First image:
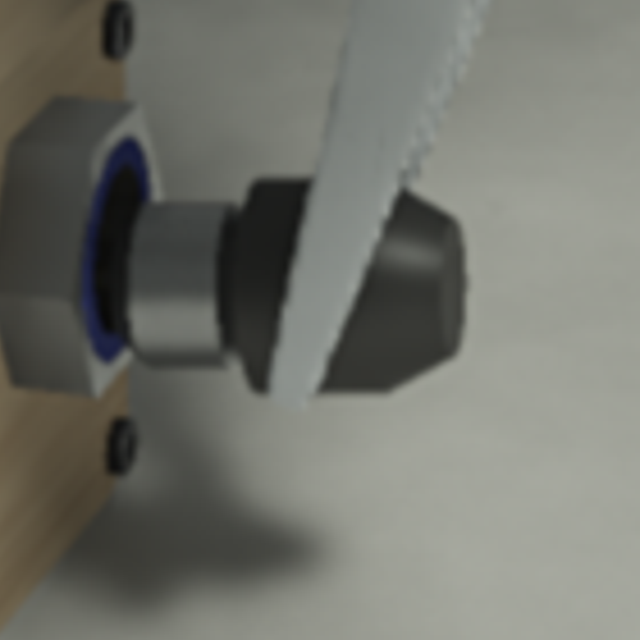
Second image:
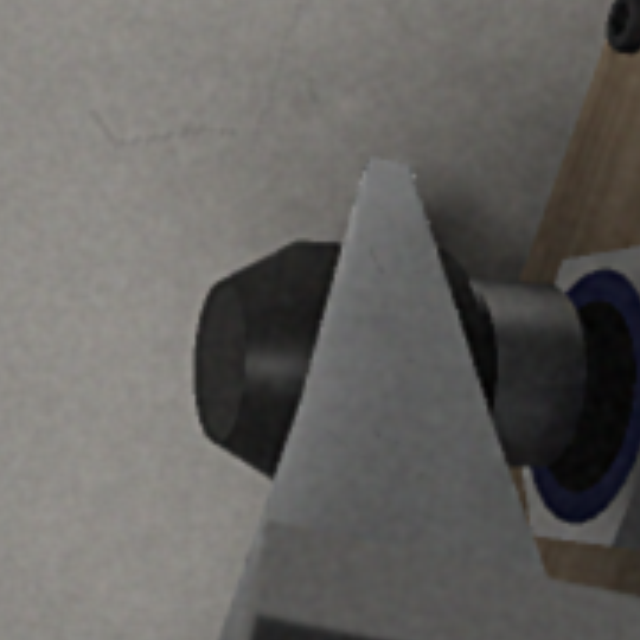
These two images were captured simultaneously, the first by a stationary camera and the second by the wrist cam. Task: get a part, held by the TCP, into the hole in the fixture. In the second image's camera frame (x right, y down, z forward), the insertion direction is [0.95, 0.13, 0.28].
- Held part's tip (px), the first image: (126, 284)
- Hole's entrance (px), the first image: (118, 249)
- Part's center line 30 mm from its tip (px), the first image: (411, 287)
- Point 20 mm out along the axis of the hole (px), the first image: (305, 269)
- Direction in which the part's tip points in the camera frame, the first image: [-0.97, -0.01, 0.26]
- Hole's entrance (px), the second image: (586, 396)
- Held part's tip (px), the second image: (563, 376)
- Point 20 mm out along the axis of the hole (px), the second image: (386, 366)
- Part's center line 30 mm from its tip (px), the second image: (265, 363)
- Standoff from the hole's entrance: 1 mm
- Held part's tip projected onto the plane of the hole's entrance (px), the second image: (571, 377)
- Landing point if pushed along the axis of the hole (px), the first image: (119, 284)
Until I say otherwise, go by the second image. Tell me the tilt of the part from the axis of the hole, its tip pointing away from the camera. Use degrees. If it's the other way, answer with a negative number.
+2.3
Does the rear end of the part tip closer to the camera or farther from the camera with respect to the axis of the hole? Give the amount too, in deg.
Closer, 2.3°
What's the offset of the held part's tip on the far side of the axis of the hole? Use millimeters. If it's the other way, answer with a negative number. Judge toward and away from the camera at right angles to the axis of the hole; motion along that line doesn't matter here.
+4
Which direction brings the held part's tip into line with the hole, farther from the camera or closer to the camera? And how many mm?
Closer, 4 mm
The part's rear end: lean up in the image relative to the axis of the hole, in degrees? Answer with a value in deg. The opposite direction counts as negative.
-5.4
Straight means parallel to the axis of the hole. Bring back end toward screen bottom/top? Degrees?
Toward screen top, 5.4°
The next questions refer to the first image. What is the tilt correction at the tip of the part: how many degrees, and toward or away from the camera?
2.1° away from the camera
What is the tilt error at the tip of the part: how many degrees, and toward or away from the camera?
2.1° toward the camera
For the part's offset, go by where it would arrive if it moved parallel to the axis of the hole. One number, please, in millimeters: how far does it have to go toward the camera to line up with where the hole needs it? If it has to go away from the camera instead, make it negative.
+2 mm
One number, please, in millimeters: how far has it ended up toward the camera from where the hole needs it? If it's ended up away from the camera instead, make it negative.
-2 mm
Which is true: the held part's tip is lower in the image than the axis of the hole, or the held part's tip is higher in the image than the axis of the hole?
Lower
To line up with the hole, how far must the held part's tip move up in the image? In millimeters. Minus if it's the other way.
+4
